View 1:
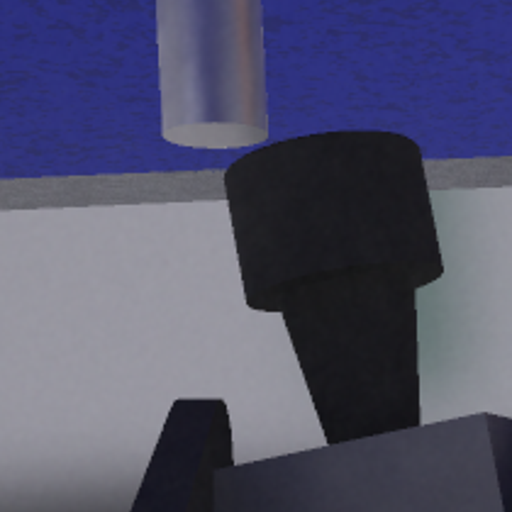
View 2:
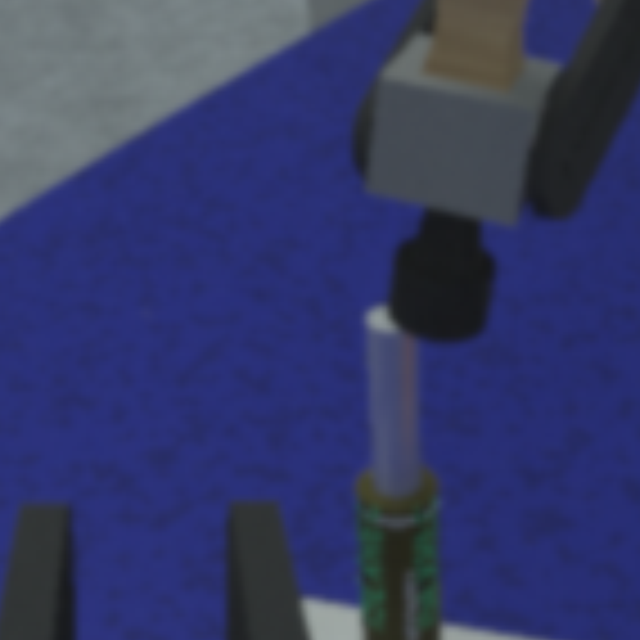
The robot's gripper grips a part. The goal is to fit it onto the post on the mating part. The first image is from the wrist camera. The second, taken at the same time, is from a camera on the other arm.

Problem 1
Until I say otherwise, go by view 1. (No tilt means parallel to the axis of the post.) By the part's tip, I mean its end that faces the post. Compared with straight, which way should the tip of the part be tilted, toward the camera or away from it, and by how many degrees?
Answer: Toward the camera, 4°
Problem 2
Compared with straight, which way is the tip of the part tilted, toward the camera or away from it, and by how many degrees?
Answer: Away from the camera, 4°
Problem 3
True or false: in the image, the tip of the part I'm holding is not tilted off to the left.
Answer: False
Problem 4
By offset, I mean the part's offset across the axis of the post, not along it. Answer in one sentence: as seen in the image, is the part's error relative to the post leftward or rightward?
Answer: Its error is rightward.
